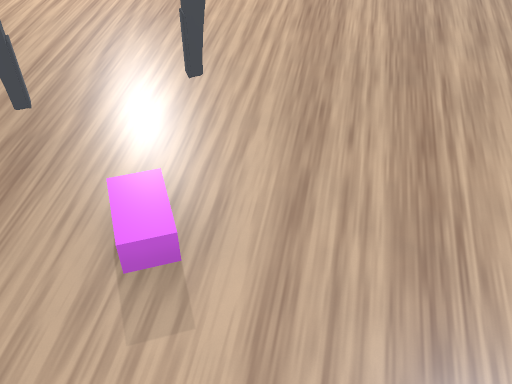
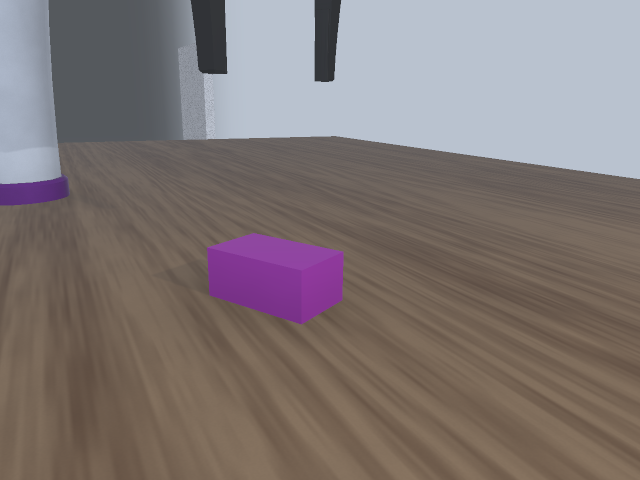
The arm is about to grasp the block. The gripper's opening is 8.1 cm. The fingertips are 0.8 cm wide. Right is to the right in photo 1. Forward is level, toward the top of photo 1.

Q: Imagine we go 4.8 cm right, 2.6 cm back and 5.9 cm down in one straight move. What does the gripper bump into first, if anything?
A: Nothing
